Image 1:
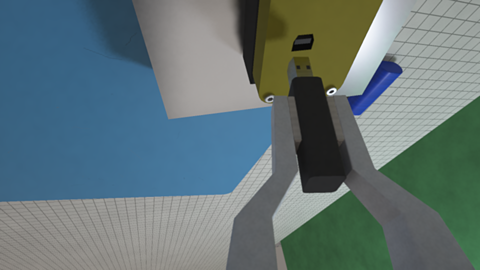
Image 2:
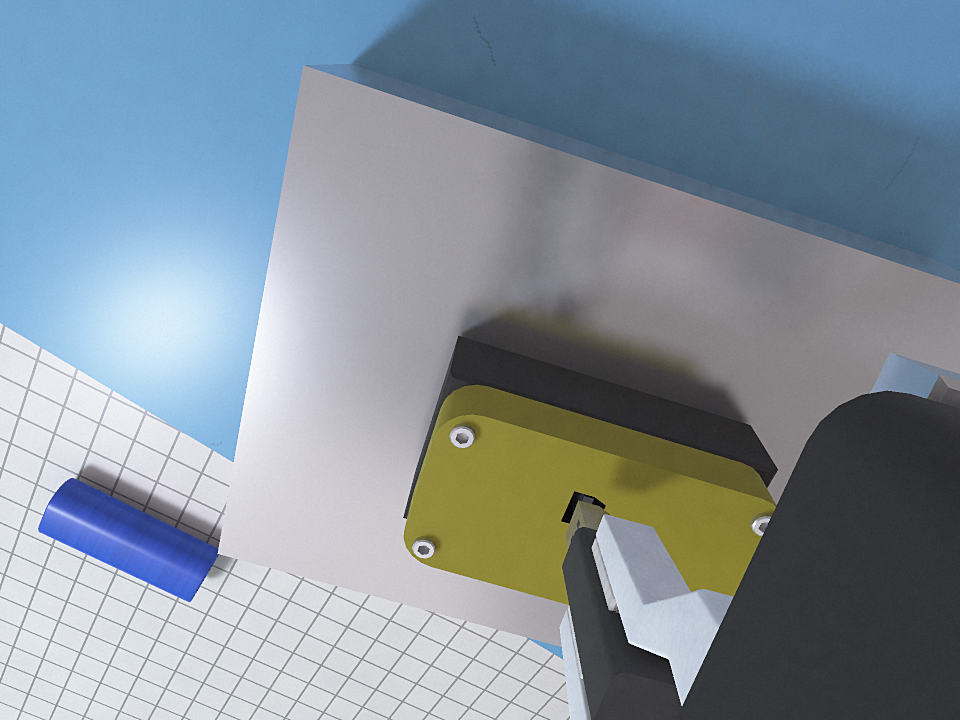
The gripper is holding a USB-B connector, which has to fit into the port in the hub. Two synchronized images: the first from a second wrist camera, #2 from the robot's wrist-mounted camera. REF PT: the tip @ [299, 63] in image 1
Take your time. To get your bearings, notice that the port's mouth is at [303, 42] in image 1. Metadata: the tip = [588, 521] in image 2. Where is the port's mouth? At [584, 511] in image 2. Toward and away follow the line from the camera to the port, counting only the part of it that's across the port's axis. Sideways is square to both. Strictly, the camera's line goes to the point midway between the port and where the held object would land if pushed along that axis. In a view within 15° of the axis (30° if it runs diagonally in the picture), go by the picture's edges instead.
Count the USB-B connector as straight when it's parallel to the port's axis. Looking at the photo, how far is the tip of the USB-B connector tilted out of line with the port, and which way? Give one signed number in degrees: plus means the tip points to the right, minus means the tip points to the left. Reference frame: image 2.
-4°

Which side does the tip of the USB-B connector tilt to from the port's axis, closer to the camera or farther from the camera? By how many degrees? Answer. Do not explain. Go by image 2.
farther, 8°

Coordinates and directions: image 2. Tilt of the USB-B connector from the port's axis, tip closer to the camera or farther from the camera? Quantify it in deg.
farther, 8°

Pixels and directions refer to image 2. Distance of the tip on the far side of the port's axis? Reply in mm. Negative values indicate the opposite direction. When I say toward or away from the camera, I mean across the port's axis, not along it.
-5

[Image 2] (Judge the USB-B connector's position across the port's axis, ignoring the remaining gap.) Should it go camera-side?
No.

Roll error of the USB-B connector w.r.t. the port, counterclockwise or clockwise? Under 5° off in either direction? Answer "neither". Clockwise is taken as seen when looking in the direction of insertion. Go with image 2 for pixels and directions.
neither

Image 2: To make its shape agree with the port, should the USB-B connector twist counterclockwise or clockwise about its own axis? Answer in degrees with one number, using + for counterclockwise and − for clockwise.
-1
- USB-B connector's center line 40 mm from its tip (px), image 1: [318, 158]
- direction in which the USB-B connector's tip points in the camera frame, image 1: [-0.03, -0.84, 0.55]
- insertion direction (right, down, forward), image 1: [-0.18, -0.83, 0.53]
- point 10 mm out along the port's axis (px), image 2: [588, 541]
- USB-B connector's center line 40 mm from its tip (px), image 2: [630, 665]
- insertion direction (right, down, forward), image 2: [0.05, -0.42, 0.91]
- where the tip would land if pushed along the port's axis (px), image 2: [584, 493]
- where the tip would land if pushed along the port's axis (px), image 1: [292, 46]

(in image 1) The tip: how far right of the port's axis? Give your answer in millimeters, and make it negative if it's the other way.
-4

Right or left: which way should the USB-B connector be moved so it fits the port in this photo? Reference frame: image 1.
right
